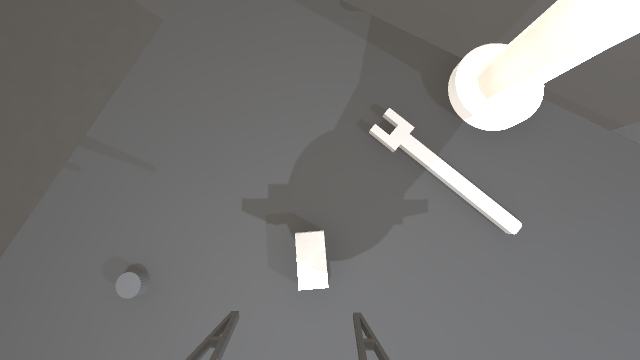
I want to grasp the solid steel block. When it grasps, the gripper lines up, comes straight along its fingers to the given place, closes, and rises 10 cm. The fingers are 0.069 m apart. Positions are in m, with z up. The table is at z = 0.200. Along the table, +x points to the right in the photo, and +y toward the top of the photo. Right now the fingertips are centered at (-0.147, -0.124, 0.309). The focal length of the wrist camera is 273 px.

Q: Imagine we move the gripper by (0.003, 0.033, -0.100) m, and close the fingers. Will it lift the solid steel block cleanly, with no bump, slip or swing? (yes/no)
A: yes

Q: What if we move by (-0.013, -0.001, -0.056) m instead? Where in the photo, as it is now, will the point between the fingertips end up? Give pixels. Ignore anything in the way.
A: (287, 292)

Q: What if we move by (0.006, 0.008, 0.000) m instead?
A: (306, 301)

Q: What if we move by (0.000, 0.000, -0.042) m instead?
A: (301, 295)

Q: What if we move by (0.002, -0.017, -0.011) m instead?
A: (299, 337)
